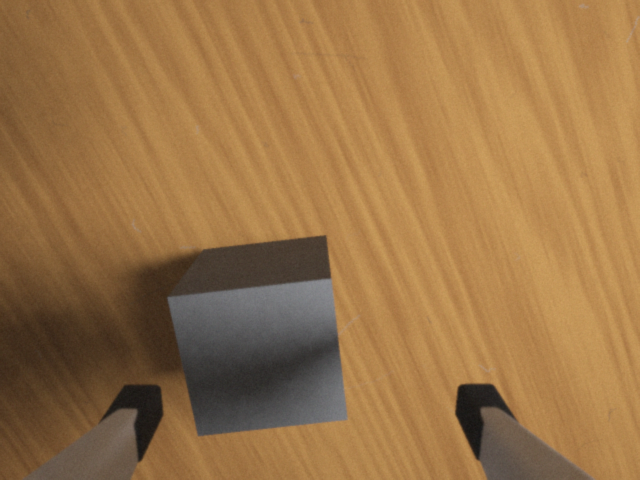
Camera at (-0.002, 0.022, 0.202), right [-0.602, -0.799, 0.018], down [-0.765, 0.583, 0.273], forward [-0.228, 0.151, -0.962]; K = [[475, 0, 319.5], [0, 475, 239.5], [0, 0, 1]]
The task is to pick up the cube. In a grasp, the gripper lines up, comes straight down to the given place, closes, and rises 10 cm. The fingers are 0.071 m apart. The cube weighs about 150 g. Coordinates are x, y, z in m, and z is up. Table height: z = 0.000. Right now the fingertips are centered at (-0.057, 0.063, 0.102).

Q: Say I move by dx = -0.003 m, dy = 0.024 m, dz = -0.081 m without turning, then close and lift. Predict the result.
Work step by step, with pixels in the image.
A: Open fingertips: (184, 319) and (355, 319)
Their height above the table: 0.021 m
Way in: clear.
The fingers overlap it by 0.034 m from their tips.
Width at the pads: 0.055 m
Once gripped, the pads press on it about 5° from head-on.
Weight: about 150 g
Center of mass: (268, 325), 0.002 m horizontally from the middle of where it's gripped
The pads can hold that.
Answer: It's held firmly, and lifts cleanly.

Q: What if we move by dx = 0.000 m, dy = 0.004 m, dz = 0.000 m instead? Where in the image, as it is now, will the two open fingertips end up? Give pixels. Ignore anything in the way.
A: (149, 410) and (440, 409)

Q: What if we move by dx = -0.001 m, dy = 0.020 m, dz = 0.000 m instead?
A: (103, 446) and (388, 445)
